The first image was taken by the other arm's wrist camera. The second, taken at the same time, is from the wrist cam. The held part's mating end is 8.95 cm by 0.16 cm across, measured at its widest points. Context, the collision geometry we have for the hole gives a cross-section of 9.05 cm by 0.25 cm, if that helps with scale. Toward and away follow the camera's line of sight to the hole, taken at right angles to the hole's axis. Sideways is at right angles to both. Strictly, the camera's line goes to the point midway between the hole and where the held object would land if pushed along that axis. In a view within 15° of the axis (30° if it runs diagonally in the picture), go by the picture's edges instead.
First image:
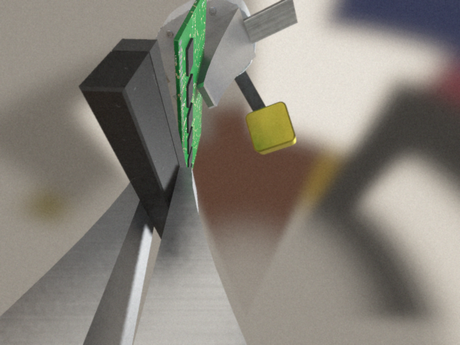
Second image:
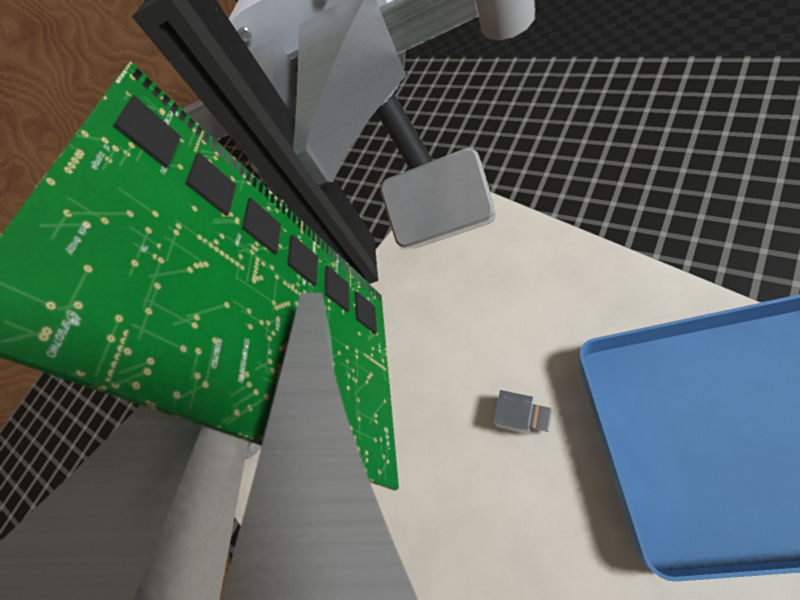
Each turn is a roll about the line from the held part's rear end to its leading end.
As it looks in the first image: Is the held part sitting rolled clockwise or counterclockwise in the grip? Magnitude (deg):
clockwise, 31 degrees
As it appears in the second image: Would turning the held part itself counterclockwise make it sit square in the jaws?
no
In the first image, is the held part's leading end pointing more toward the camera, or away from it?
toward
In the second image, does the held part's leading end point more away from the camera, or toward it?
away
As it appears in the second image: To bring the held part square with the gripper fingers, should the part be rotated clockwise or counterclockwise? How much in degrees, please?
clockwise, 31 degrees
